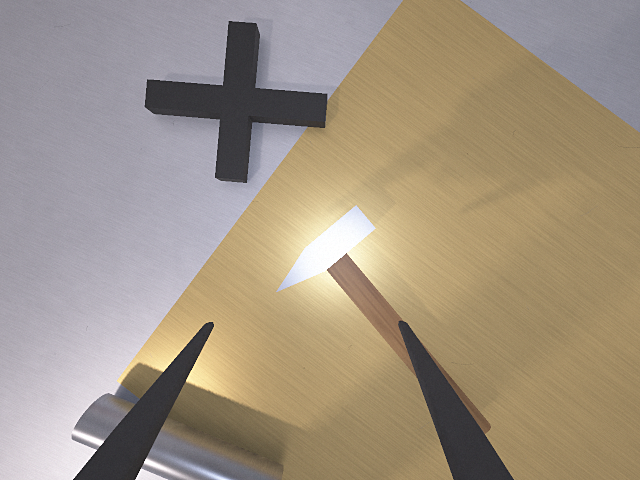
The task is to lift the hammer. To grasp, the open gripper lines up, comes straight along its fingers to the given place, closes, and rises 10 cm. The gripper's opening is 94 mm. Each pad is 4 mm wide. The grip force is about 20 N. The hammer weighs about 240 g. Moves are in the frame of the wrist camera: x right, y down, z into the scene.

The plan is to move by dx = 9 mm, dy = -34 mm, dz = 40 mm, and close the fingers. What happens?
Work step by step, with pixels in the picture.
Open fingertips: (251, 253) and (392, 252)
Their height above the table: 26 mm
Way in: clear.
Between the pads: nothing. They close 5 mm short of it.
Answer: The fingers miss it, and close on air.
